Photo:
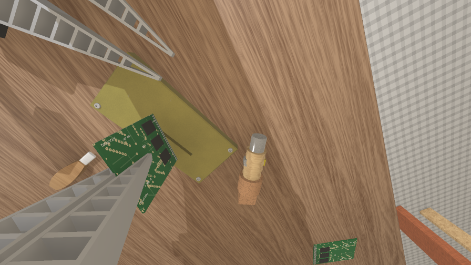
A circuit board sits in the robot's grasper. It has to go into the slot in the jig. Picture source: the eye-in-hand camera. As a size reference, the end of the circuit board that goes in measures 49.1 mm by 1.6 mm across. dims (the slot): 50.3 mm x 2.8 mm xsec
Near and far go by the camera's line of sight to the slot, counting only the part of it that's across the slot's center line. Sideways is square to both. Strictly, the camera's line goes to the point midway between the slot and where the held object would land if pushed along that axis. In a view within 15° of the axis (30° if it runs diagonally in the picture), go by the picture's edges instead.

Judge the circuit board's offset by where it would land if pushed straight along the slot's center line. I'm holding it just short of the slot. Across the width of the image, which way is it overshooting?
To the left.

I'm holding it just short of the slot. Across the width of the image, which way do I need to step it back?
To the right.

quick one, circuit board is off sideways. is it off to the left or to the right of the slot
to the left

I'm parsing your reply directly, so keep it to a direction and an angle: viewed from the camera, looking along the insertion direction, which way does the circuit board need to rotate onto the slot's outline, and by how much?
counterclockwise 25.8°

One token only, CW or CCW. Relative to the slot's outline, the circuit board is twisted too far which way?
CW

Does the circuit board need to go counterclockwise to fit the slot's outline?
Yes

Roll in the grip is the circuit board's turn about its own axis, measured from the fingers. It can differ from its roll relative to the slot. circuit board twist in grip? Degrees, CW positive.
-19.3°

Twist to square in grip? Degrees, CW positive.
+19.3°
